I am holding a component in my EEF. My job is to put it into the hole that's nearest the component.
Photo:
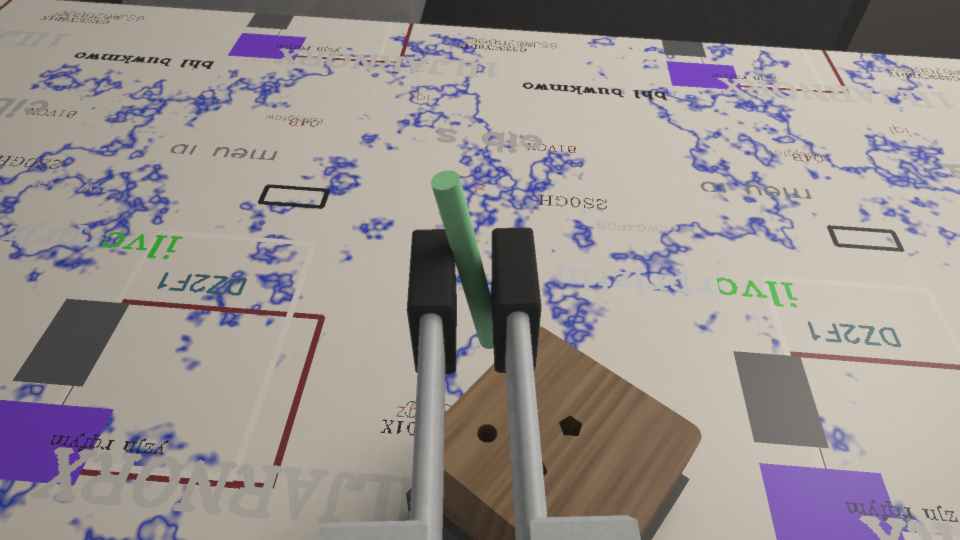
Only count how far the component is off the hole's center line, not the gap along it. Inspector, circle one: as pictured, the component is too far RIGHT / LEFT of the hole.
Left

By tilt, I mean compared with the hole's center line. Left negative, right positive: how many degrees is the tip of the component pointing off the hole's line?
12°
